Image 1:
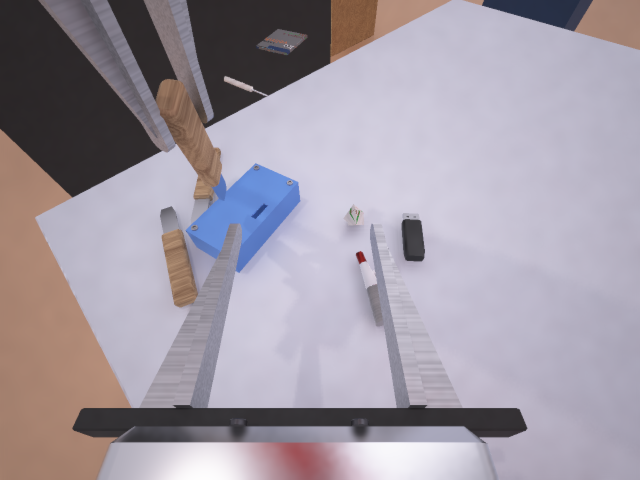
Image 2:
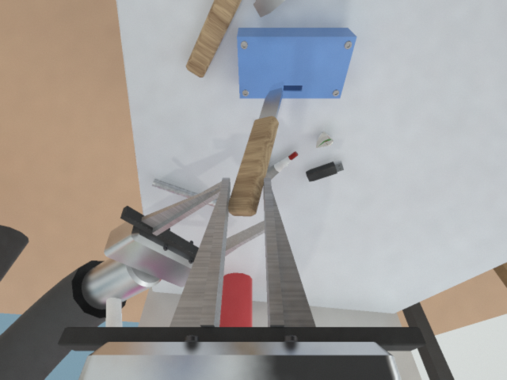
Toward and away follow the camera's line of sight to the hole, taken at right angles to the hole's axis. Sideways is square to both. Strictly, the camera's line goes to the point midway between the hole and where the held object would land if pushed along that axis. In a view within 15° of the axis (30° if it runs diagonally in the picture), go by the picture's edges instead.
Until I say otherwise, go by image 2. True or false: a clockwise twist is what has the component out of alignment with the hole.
False

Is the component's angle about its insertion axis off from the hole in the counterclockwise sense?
Yes.

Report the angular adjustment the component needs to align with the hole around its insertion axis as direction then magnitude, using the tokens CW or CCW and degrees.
CW 27

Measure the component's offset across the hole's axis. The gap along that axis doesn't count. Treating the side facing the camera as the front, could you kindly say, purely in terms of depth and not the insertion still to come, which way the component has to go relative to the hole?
Toward the back

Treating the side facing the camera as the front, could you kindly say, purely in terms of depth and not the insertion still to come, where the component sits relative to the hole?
In front of it

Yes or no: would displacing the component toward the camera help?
No

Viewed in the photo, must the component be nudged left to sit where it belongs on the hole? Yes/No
No

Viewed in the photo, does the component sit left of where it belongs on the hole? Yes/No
Yes

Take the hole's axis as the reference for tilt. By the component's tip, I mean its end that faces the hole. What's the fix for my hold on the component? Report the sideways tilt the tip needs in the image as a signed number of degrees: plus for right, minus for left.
-17°

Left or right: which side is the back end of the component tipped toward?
Left

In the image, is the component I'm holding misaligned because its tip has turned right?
Yes

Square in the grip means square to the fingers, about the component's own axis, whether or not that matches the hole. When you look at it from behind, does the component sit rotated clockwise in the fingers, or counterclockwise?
counterclockwise

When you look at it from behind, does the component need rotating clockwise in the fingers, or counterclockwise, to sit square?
clockwise

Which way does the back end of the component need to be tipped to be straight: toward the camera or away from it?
The back end needs to be tipped toward the camera.

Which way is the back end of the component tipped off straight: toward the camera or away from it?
The back end is tipped away from the camera.
